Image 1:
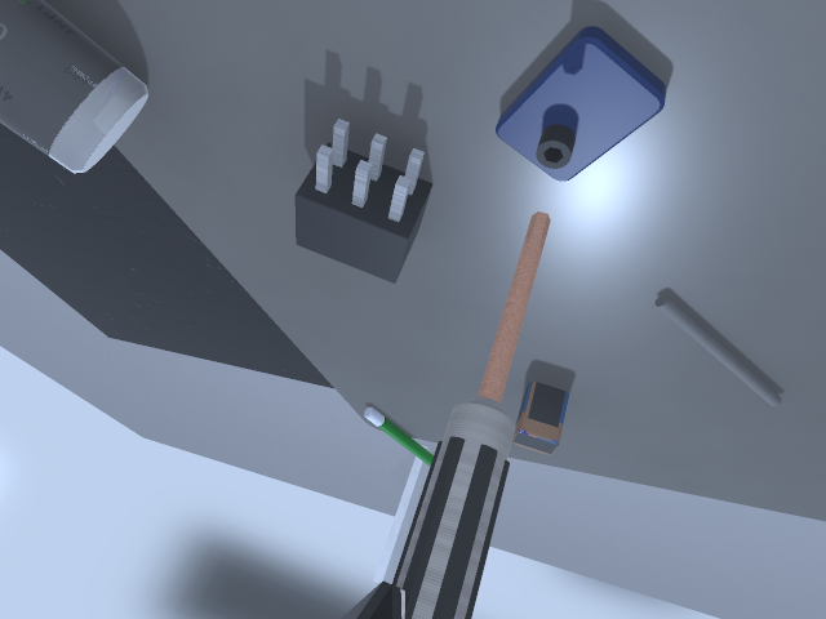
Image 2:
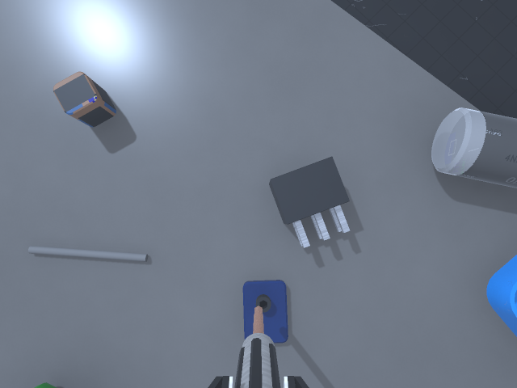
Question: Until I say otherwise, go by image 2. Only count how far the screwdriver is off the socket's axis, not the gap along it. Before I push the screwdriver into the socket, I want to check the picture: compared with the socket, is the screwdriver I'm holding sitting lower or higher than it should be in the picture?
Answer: higher
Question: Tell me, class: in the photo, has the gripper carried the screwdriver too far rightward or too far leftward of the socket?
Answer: It has carried it too far leftward.
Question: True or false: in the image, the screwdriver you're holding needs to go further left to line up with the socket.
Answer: False
